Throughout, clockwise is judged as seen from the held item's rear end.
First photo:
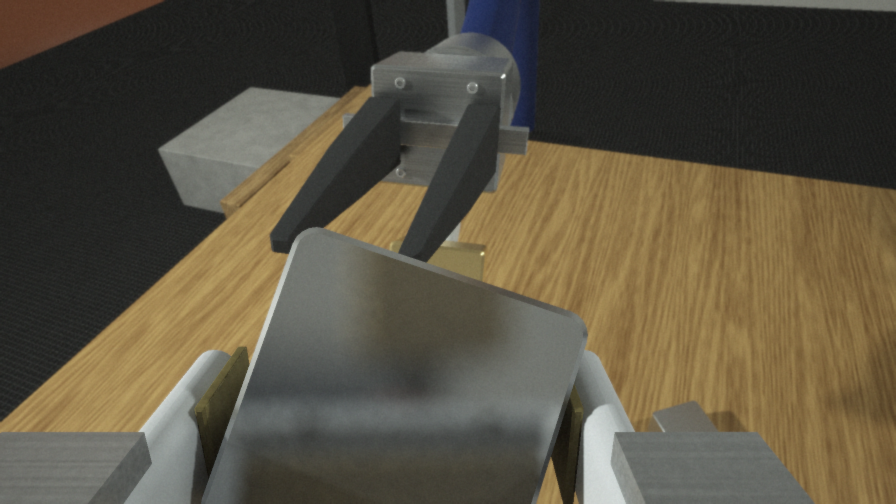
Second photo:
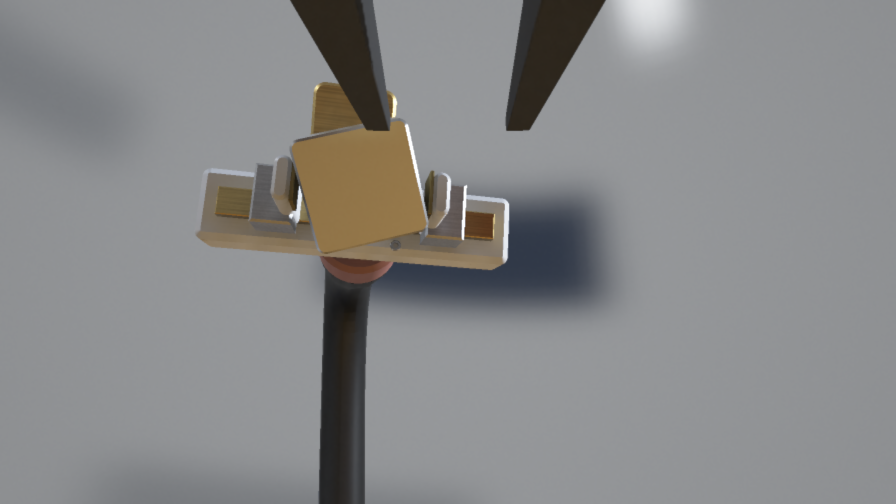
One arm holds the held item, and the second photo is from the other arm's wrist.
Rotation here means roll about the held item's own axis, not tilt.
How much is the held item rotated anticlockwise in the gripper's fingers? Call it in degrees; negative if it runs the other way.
-18.5
